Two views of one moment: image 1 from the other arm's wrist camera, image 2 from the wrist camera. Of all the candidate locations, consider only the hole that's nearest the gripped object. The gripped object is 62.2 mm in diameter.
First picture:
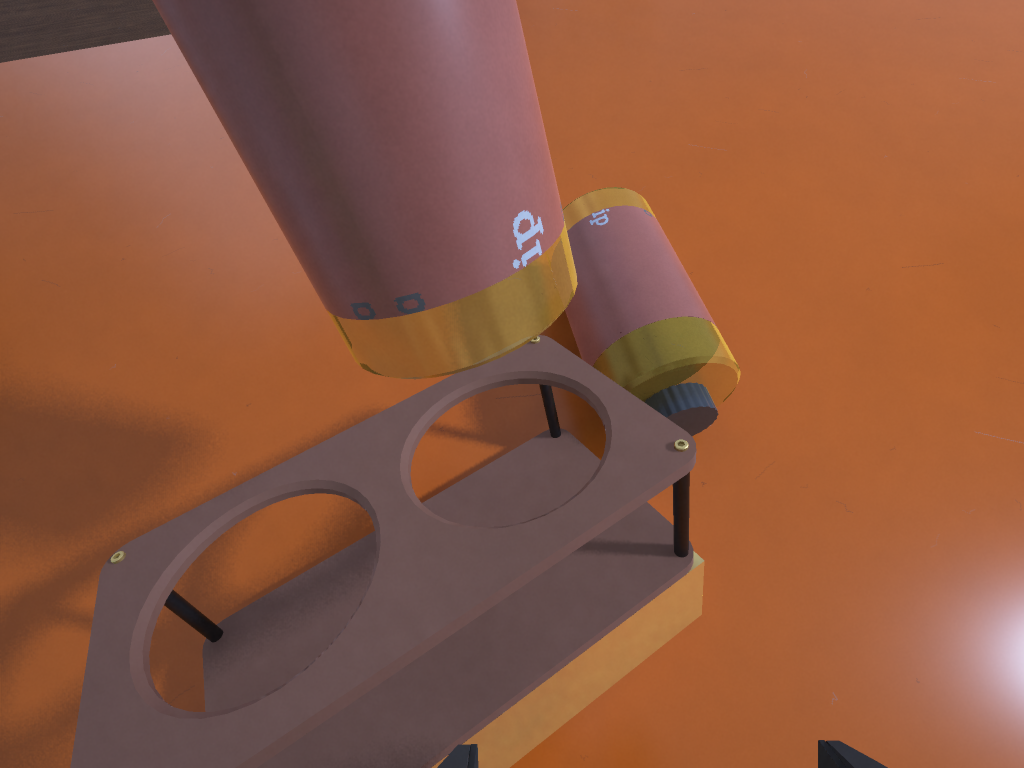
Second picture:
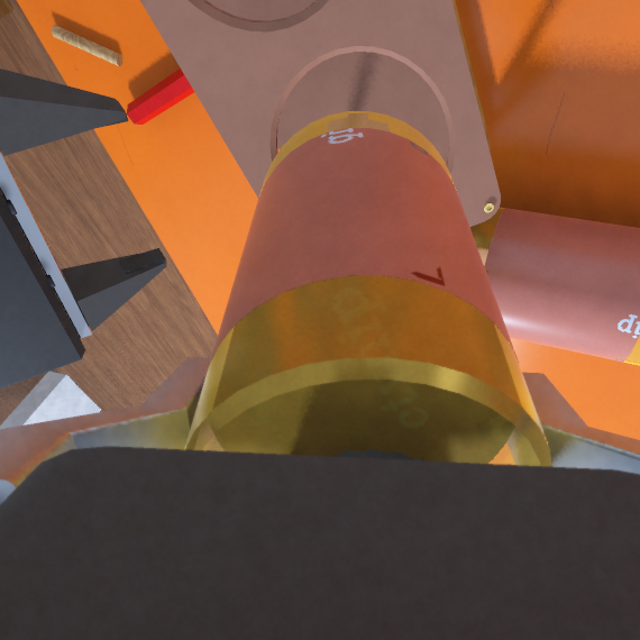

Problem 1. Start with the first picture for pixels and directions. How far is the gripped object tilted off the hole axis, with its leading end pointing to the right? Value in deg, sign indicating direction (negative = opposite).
3.2
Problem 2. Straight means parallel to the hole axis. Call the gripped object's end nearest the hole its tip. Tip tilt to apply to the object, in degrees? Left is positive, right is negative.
+3.2°
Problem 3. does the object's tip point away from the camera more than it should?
no
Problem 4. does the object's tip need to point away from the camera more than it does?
yes
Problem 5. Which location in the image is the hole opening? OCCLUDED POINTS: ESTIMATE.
(503, 437)
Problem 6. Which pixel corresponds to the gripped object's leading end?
(464, 312)
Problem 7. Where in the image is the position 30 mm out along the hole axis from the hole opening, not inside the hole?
(480, 364)
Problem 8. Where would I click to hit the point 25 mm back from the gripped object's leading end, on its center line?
(430, 222)
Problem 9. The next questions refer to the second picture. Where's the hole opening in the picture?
(362, 156)
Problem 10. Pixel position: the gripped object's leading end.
(358, 218)
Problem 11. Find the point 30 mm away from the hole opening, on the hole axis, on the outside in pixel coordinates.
(359, 193)
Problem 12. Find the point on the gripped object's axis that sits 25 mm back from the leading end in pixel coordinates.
(359, 256)
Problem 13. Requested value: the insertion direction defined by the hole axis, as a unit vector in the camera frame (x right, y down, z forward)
[0.04, -0.76, 0.65]
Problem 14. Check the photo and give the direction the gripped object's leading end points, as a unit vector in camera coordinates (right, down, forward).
[-0.02, -0.71, 0.70]
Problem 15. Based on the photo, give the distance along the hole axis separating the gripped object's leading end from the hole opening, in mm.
47.4
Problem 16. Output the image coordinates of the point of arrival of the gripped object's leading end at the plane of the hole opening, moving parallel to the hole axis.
(363, 157)
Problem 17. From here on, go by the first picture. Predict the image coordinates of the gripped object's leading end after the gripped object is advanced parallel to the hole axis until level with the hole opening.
(503, 436)
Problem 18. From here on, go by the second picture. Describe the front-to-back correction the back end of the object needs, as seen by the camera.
Leaning away from the camera
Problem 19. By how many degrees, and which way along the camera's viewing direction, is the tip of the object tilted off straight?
3.8° away from the camera
